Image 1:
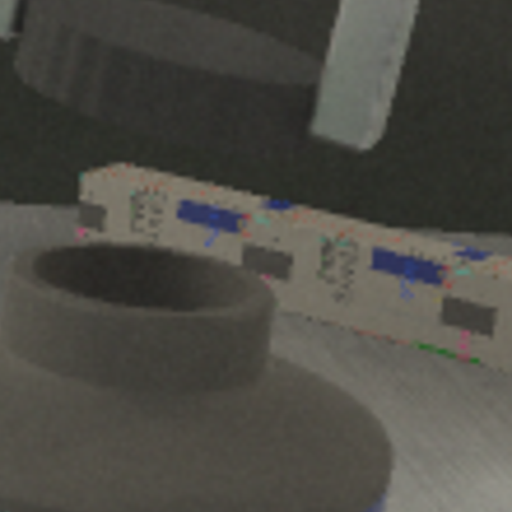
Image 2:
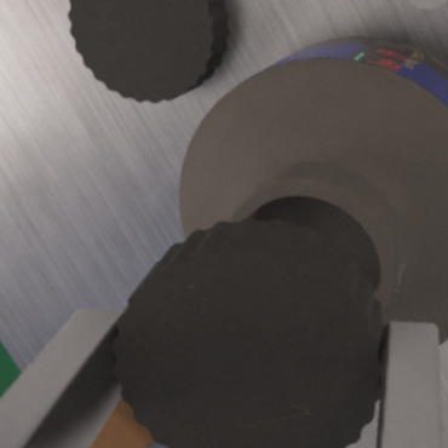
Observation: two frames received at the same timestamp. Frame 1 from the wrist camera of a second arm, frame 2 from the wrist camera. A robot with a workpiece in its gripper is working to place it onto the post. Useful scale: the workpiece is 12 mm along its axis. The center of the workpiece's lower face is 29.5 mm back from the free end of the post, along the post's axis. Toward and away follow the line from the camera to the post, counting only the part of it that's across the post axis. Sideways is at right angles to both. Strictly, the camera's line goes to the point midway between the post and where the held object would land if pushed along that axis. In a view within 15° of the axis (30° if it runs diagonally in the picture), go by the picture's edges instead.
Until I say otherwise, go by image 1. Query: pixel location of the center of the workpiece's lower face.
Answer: [164, 103]

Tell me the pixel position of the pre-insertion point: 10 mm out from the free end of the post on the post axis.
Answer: [149, 218]

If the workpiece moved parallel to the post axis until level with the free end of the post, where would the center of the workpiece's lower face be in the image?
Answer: [144, 274]

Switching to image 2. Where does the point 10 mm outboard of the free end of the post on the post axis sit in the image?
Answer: [293, 287]

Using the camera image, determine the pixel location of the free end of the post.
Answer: [306, 266]

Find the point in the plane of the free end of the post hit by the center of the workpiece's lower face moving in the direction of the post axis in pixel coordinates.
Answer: [306, 262]

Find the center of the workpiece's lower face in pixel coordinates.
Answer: [261, 332]

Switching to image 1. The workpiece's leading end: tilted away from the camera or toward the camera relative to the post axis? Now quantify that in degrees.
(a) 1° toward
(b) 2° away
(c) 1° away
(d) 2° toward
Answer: b

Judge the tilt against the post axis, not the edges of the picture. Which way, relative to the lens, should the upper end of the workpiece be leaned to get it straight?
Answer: Away from the lens

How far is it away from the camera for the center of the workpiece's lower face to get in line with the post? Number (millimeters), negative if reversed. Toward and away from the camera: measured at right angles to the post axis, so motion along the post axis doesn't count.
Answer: -1.1

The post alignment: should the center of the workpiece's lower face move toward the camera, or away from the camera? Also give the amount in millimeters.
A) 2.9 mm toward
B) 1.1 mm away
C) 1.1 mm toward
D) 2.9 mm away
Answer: C

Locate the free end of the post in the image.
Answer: [142, 276]

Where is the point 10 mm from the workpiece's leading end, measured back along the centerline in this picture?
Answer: [178, 45]

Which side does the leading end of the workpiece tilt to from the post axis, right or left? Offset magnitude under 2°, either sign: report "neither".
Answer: Left

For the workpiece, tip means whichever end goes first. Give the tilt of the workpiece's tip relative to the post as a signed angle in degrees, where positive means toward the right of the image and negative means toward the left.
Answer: -8°

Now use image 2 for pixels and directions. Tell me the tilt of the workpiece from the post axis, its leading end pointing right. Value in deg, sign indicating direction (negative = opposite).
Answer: -7
